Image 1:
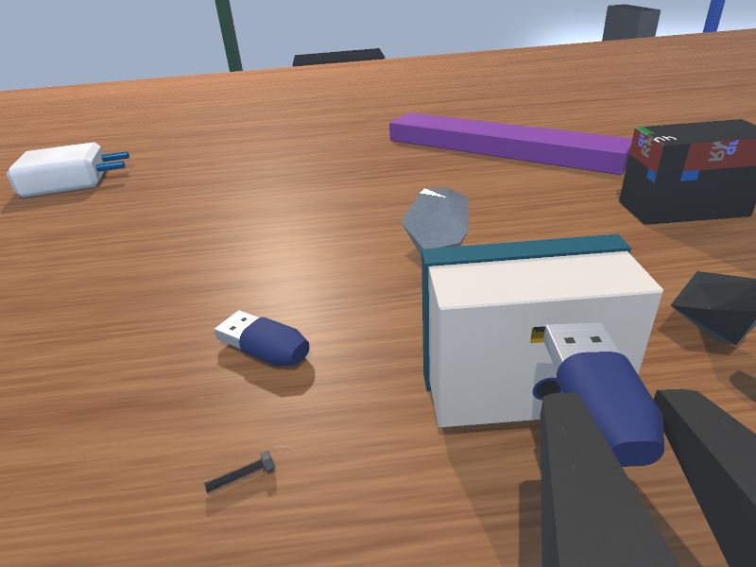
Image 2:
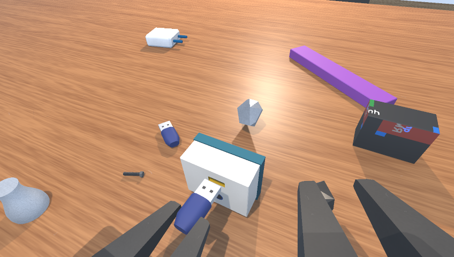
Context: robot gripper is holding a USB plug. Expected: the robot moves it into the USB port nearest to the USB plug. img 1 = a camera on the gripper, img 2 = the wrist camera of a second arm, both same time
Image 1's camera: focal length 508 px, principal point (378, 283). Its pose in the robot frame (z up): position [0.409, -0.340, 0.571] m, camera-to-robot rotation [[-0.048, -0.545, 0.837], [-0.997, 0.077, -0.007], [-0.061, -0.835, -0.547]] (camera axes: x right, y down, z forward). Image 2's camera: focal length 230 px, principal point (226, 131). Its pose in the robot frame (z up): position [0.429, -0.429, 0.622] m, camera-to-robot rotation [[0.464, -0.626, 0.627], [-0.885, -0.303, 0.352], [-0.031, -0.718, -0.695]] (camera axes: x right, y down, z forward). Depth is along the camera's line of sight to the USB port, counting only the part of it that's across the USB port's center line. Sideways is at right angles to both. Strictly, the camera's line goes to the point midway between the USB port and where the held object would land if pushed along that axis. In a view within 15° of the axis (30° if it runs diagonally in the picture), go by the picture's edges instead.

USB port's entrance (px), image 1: (557, 333)
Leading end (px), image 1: (572, 331)
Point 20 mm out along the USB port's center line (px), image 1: (592, 397)
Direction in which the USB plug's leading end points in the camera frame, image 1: [0.00, -0.55, 0.84]
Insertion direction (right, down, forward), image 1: [-0.05, -0.55, 0.84]
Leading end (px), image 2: (213, 184)
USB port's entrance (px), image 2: (216, 181)
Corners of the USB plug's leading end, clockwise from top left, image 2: (204, 178), (221, 186), (221, 190), (205, 182)
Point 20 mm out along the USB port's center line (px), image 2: (199, 207)
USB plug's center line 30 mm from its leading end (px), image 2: (182, 226)
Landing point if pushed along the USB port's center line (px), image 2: (217, 178)
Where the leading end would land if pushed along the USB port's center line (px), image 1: (563, 317)
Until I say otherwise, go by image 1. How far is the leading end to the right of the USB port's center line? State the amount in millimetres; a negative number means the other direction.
3
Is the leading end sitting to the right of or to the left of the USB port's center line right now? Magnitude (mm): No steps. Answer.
Right, 3 mm
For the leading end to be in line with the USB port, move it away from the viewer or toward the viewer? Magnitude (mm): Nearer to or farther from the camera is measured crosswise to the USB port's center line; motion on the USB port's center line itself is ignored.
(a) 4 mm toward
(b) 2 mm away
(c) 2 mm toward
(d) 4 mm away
d
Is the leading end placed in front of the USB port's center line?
Yes
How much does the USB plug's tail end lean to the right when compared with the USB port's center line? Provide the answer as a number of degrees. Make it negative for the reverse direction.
-2
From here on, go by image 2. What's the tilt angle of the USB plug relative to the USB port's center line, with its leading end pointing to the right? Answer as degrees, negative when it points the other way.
2
